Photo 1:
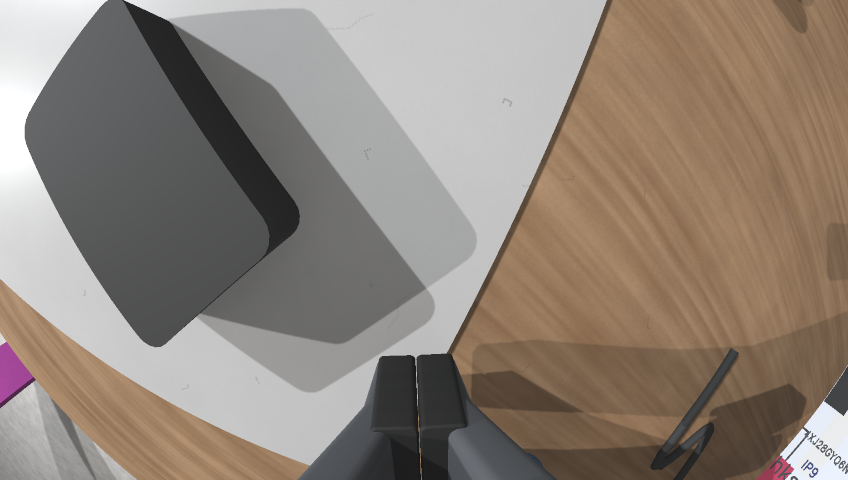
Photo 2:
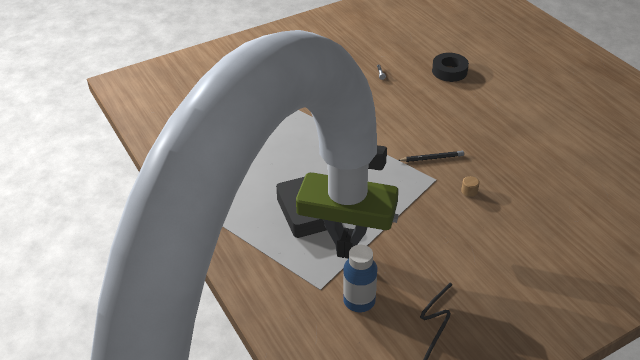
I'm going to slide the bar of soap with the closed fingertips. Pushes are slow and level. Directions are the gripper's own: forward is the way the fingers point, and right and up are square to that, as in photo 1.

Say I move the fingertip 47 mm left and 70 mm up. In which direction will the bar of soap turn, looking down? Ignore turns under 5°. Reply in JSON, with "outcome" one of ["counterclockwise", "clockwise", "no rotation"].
{"outcome": "counterclockwise"}

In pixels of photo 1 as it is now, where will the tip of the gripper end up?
[225, 150]

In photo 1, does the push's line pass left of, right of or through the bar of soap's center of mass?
Right of it
